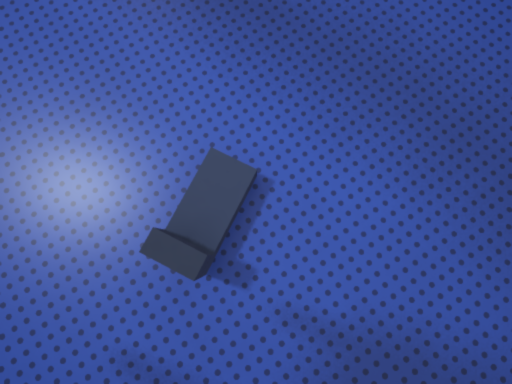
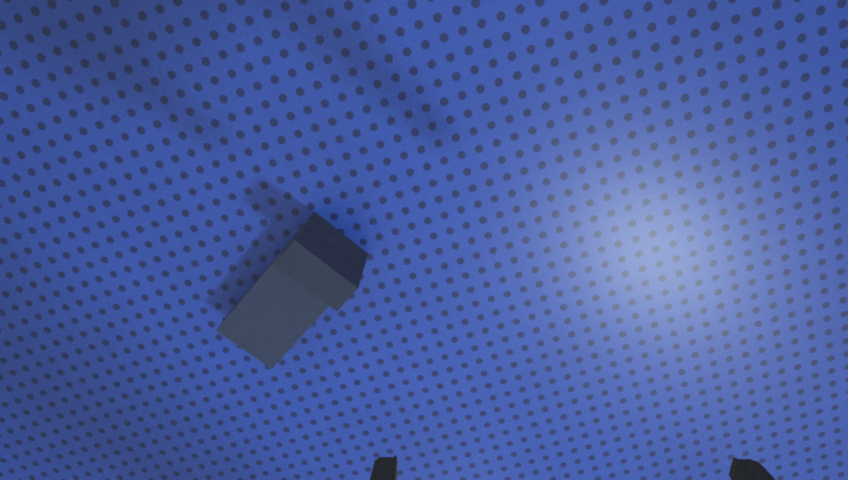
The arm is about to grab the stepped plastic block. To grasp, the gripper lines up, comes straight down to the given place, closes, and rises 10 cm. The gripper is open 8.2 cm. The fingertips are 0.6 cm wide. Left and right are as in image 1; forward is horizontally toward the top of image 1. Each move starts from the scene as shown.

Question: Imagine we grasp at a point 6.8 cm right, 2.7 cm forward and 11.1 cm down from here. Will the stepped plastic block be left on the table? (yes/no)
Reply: yes

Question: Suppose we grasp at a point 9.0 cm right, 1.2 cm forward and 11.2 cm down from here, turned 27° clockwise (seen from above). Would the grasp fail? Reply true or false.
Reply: false

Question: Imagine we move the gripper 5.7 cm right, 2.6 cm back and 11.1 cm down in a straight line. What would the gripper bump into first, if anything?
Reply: Nothing
